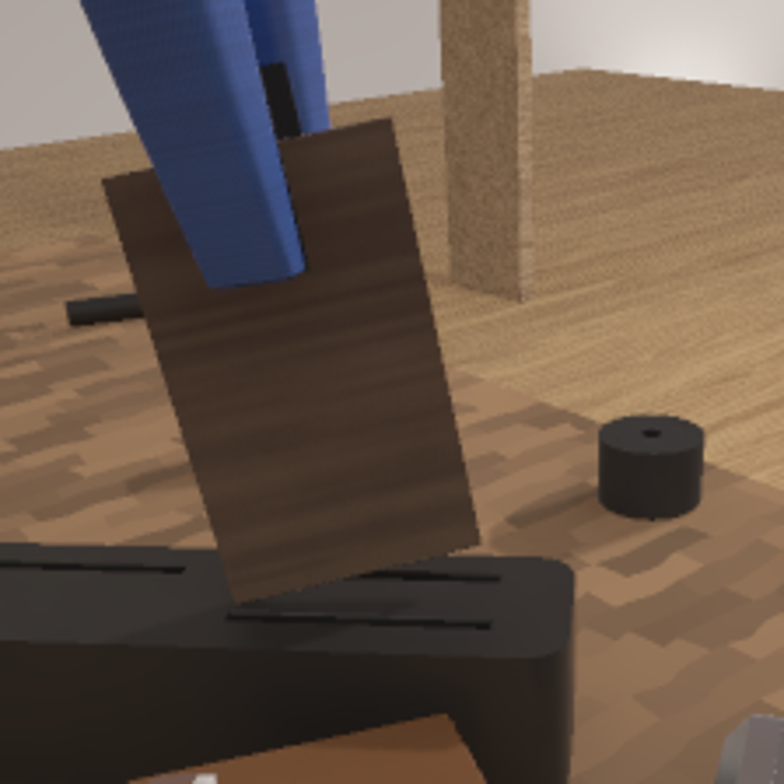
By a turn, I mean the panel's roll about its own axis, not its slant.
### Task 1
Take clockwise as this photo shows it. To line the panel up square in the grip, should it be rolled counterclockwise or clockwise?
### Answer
clockwise
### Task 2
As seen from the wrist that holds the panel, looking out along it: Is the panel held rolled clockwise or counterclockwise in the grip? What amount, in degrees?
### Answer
26° counterclockwise
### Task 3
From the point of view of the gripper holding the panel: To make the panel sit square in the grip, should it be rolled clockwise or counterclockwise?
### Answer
clockwise
